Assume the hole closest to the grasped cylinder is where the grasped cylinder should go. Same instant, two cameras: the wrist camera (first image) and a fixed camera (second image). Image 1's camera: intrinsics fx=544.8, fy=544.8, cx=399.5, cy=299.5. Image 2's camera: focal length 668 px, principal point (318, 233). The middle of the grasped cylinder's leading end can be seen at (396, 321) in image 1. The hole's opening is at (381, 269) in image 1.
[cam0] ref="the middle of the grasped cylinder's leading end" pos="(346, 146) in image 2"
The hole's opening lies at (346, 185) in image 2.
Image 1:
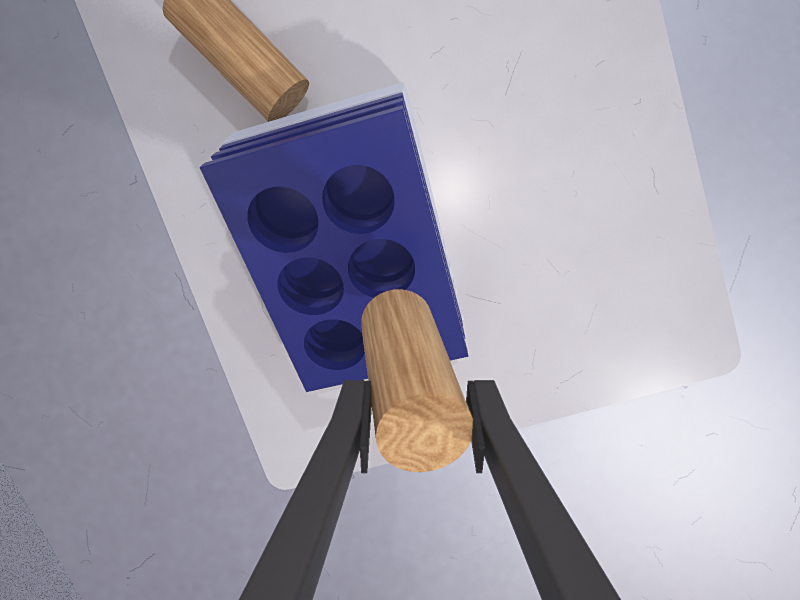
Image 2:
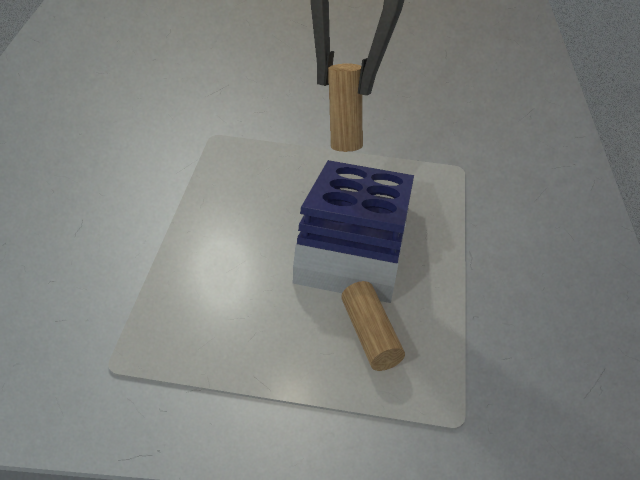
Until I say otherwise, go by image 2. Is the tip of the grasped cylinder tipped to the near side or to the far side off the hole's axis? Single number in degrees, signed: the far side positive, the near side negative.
2.3

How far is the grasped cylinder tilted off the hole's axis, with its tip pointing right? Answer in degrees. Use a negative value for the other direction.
8.6

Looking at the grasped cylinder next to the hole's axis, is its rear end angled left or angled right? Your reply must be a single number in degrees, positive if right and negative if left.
-8.6

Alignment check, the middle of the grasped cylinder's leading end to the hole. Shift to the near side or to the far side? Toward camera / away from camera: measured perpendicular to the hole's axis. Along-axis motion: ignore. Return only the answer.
near side

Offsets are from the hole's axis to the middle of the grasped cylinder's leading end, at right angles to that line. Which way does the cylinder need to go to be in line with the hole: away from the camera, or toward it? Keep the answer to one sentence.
It needs to go toward the camera.
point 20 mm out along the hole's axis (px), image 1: (380, 293)
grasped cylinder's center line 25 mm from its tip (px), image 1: (405, 355)
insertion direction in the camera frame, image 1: [0.00, -0.51, 0.86]
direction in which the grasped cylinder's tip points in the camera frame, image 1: [-0.12, -0.43, 0.90]
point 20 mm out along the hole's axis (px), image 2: (349, 163)
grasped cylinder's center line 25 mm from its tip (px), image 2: (346, 117)
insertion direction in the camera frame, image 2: [-0.11, 0.89, 0.43]
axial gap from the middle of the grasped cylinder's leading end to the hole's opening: 32.2 mm
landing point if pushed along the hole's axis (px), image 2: (341, 181)
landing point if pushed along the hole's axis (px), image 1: (397, 281)
